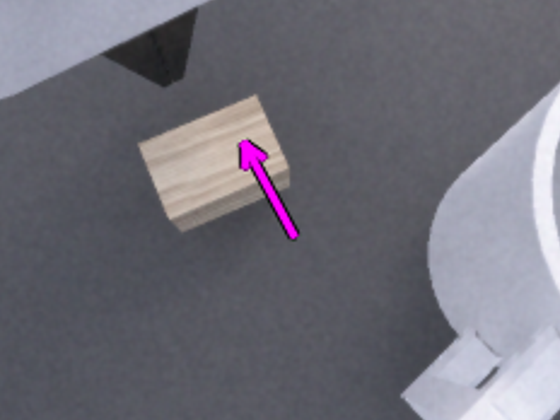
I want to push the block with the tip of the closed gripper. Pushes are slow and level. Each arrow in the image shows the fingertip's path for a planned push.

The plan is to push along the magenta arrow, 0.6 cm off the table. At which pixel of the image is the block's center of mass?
(217, 166)

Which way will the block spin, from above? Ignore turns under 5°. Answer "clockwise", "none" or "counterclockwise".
counterclockwise
